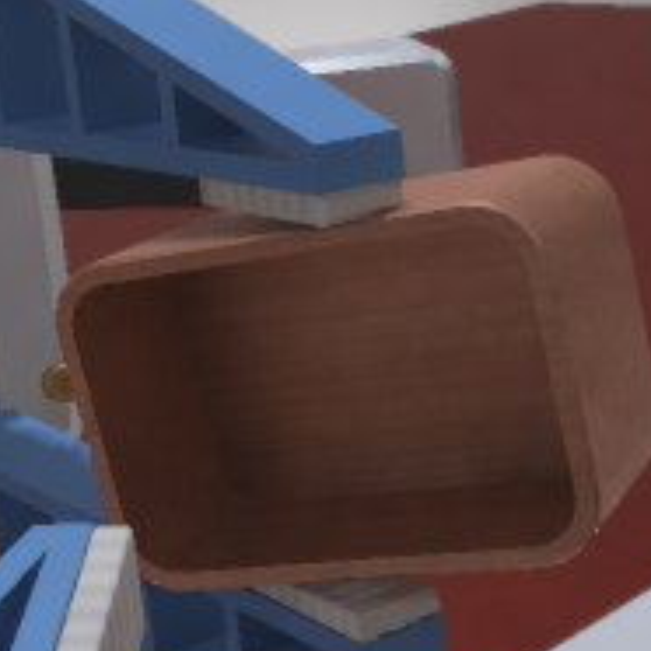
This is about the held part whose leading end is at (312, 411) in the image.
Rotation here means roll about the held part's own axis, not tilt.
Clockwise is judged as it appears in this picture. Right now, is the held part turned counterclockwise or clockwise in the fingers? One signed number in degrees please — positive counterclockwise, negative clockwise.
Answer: 9
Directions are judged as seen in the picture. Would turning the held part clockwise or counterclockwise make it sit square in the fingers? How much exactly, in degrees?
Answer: Clockwise, 9 degrees
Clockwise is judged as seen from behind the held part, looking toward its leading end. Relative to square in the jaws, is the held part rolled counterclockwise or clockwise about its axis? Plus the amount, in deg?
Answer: Clockwise, 9 degrees
